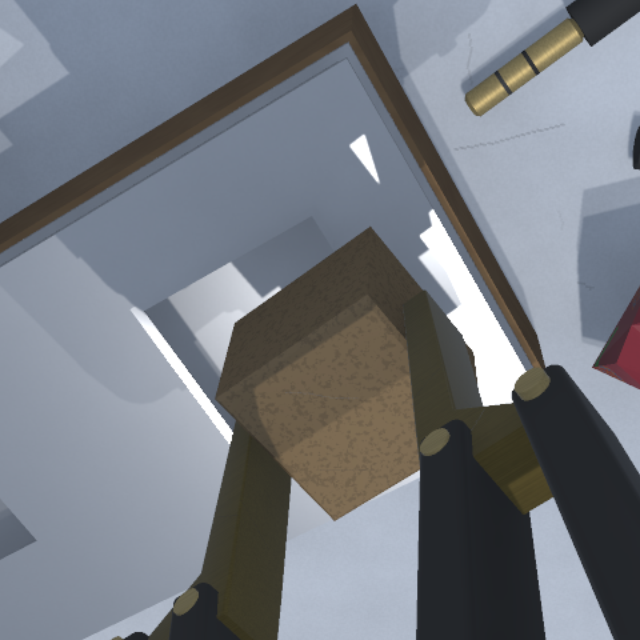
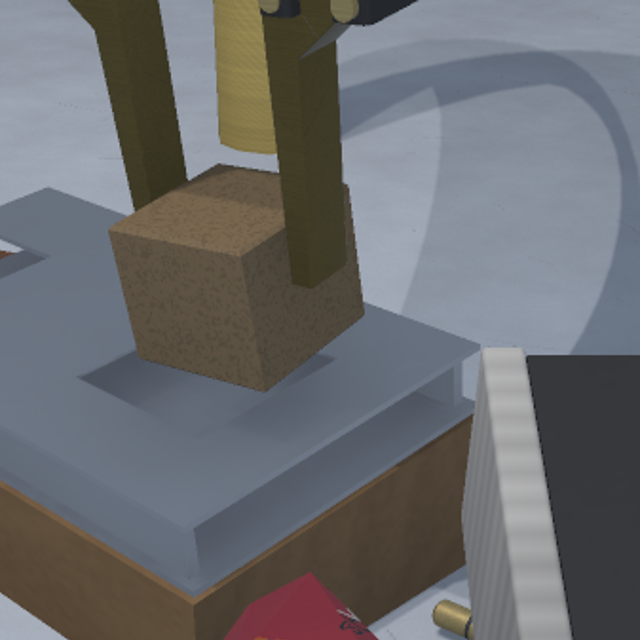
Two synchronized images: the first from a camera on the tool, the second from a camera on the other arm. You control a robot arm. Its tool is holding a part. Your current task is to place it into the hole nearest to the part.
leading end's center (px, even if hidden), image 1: (354, 335)
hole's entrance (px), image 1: (279, 345)
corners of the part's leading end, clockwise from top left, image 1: (241, 321), (369, 230), (467, 349), (341, 430)
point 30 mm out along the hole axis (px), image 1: (267, 413)
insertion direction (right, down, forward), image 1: [0.02, -0.48, 0.88]
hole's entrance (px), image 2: (205, 364)
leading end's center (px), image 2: (252, 339)
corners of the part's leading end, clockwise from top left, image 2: (145, 360), (242, 293), (359, 319), (265, 392)
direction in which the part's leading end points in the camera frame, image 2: [0.13, 0.81, 0.58]
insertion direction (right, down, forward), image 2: [0.07, 0.81, 0.58]
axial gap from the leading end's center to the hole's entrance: 12.8 mm
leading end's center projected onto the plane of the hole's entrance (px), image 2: (258, 392)
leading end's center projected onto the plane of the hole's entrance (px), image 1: (355, 310)
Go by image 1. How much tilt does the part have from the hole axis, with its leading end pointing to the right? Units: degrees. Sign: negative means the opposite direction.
1
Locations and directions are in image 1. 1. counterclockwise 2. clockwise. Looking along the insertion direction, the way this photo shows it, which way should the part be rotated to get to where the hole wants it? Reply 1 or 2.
2
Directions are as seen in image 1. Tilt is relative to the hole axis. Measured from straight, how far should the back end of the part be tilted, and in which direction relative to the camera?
4°, toward the camera
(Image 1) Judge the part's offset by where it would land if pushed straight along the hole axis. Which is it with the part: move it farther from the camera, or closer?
Move it farther from the camera, 10.0 mm.
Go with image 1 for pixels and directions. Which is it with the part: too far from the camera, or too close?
Too close to the camera, 10.0 mm.
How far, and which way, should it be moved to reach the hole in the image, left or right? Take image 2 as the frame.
10.8 mm left
